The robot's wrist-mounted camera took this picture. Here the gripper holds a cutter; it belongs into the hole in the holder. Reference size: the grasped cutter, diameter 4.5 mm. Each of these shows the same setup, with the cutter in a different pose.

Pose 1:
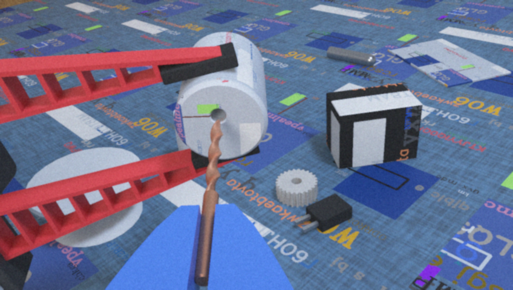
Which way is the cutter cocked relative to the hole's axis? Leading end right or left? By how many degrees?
0°
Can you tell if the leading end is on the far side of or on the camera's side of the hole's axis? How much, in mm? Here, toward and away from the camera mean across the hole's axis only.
0 mm
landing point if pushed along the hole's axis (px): [218, 116]
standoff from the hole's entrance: 6 mm

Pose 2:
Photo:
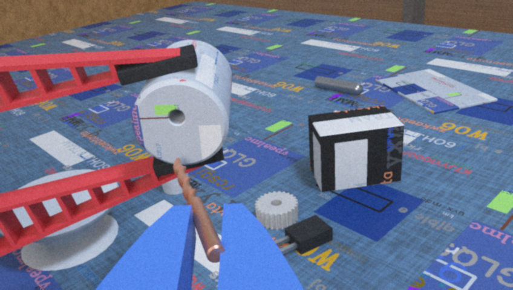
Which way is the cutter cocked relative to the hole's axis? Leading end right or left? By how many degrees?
11° left
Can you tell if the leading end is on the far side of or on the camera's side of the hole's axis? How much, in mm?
16 mm to the far side
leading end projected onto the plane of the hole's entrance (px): [179, 157]
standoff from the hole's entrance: 4 mm

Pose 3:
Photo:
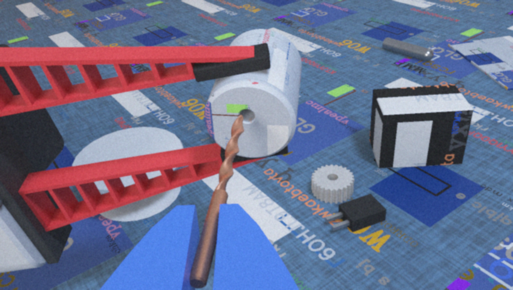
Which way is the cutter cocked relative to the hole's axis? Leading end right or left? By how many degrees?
0°
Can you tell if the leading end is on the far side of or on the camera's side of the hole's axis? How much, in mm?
3 mm to the camera's side
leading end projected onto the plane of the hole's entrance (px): [243, 107]
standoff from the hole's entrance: 8 mm

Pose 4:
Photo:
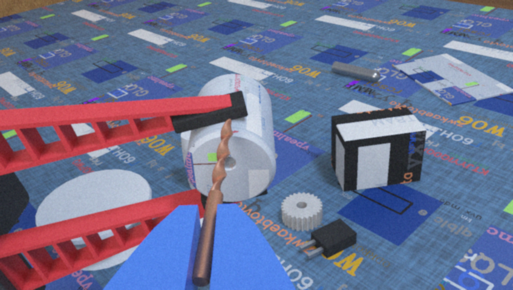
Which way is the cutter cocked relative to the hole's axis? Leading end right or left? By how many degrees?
3° right
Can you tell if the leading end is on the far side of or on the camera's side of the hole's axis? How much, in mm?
18 mm to the camera's side
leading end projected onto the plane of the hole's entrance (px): [228, 123]
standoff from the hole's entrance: 0 mm

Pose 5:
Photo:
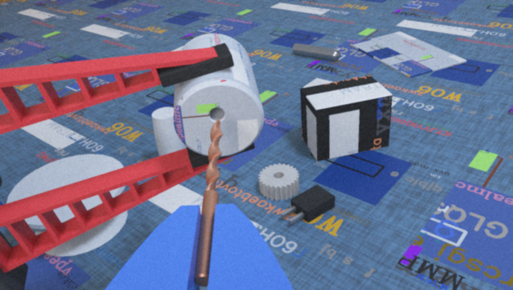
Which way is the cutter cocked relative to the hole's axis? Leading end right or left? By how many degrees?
6° right
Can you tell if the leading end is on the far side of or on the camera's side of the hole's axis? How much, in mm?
3 mm to the camera's side
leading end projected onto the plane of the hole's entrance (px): [215, 108]
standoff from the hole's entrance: 12 mm

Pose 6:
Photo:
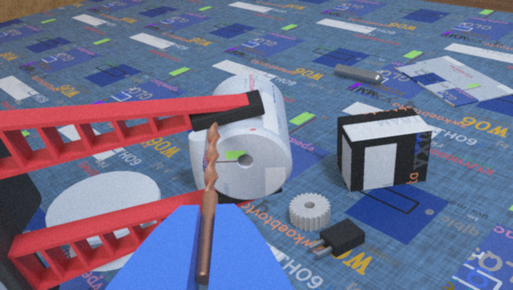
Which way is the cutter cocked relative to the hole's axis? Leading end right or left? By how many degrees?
1° left
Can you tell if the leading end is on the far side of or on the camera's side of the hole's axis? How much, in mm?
16 mm to the camera's side
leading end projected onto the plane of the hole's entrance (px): [215, 123]
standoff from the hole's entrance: 3 mm

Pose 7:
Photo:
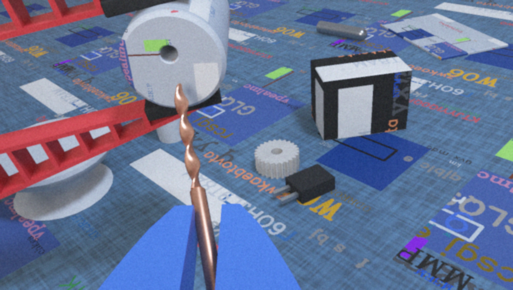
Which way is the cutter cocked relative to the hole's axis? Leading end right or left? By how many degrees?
18° left
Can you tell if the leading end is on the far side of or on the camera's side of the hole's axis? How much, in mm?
8 mm to the far side
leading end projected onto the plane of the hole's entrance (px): [180, 80]
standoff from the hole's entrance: 5 mm

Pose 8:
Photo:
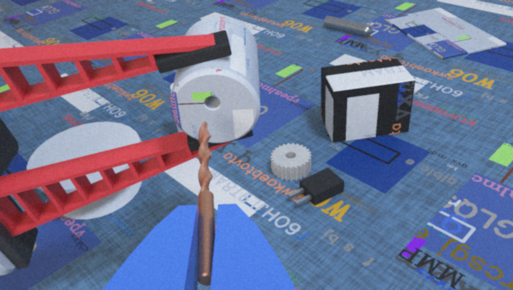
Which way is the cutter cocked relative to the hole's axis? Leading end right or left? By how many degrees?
4° left
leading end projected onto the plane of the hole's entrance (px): [207, 103]
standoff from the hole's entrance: 15 mm
